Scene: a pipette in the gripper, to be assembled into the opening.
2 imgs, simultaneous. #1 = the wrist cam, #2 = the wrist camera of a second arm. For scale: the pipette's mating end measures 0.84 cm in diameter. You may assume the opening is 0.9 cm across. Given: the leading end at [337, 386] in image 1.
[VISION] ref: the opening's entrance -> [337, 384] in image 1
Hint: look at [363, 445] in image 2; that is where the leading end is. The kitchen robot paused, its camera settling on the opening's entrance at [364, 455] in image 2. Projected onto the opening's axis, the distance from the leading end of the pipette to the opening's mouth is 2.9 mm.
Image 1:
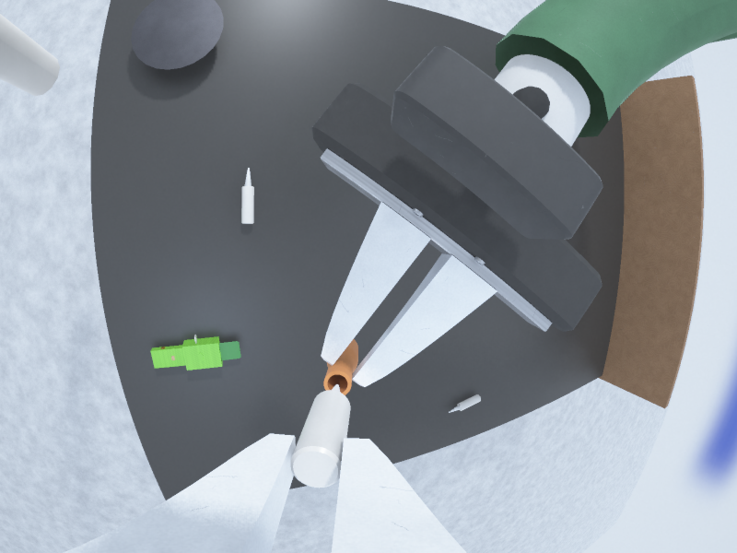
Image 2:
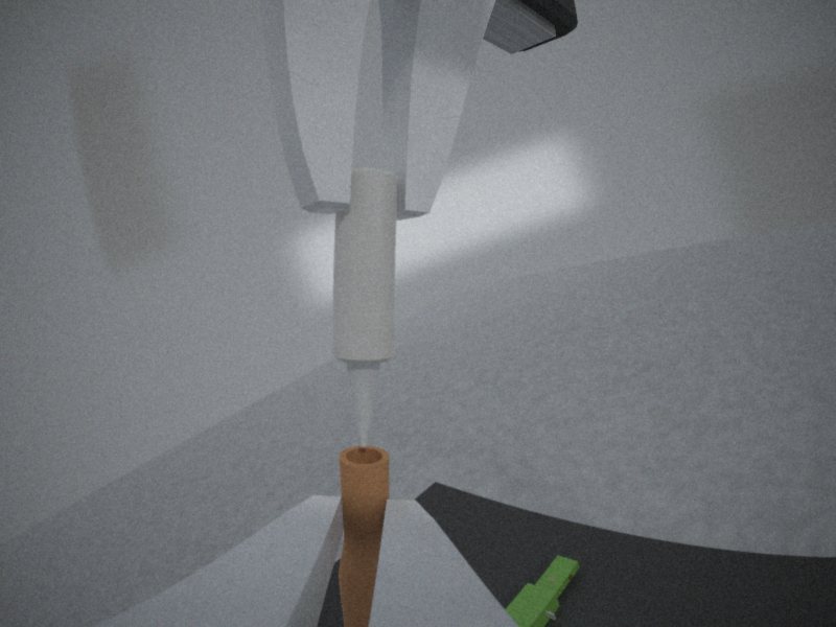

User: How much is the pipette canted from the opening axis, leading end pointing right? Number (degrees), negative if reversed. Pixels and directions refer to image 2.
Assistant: 0

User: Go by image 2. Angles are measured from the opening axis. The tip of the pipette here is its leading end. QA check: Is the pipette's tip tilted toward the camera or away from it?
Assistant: The tip is tilted 3° toward the camera.

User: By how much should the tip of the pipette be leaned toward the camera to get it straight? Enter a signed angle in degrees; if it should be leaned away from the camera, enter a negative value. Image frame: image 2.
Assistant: -3°
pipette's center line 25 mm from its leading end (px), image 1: [330, 409]
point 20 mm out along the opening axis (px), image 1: [334, 399]
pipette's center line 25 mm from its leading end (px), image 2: [363, 344]
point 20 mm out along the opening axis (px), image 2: [362, 378]
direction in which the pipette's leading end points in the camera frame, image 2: [-0.02, 1.00, 0.06]
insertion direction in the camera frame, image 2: [-0.02, 0.99, 0.10]
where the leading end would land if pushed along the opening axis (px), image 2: [364, 455]
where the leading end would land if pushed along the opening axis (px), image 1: [337, 384]

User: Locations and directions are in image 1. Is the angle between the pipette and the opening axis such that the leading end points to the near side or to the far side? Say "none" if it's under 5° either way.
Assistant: none

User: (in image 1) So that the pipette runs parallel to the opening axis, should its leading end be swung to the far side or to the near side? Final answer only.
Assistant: far side
